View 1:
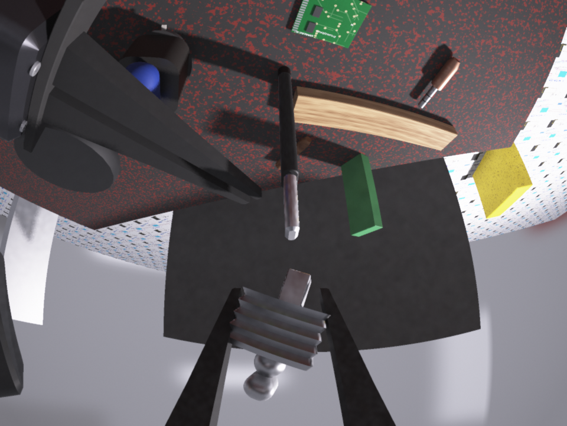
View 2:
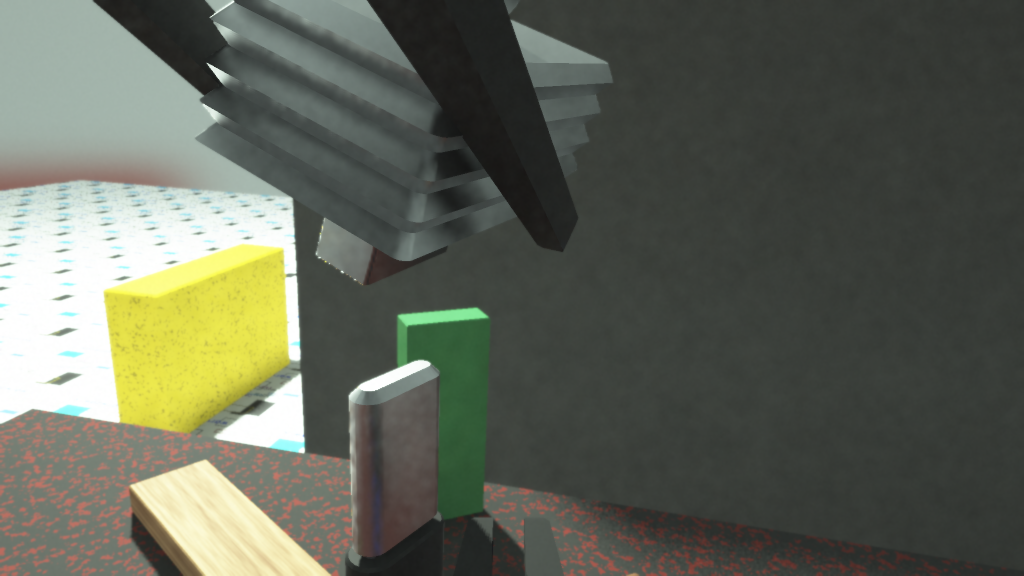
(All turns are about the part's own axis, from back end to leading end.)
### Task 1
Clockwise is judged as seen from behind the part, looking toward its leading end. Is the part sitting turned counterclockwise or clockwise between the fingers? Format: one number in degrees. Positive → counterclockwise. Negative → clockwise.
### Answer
+7
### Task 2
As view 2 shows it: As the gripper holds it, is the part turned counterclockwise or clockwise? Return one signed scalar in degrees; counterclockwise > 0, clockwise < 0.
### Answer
+7
